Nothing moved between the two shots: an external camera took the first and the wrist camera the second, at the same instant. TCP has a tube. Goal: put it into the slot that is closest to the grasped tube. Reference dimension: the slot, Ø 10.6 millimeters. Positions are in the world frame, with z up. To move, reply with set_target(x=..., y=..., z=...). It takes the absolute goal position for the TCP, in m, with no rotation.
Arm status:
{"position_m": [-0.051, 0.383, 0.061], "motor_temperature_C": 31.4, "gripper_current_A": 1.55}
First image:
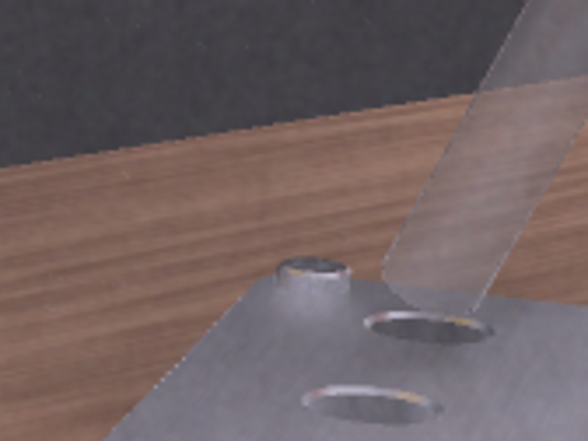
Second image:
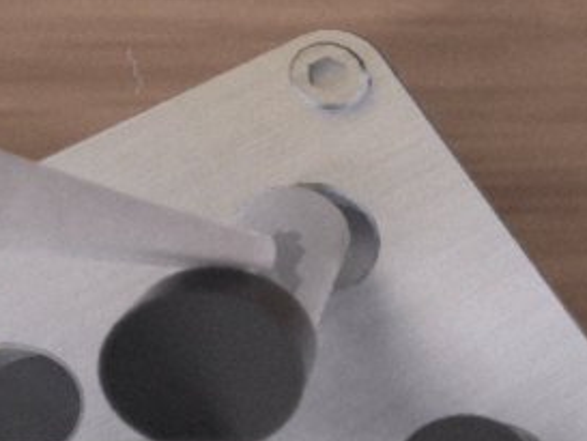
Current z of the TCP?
0.061
